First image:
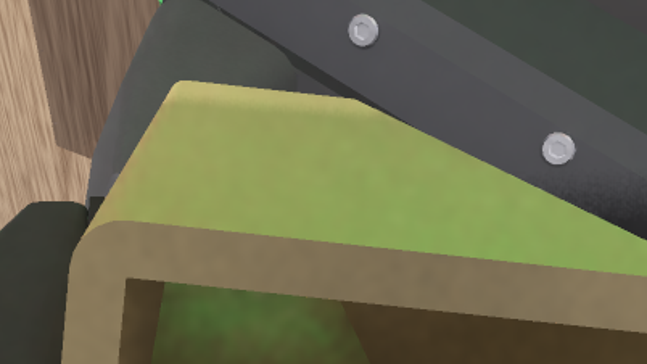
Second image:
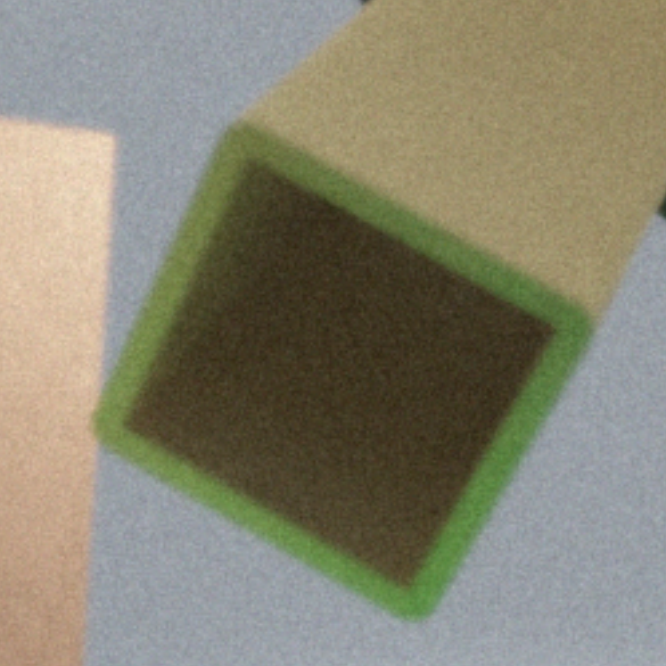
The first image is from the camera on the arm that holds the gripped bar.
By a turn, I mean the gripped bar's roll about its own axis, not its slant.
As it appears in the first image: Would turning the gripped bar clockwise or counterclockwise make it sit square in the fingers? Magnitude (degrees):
counterclockwise, 7°

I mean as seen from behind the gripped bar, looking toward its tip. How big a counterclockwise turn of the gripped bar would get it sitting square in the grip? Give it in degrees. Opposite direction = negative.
7
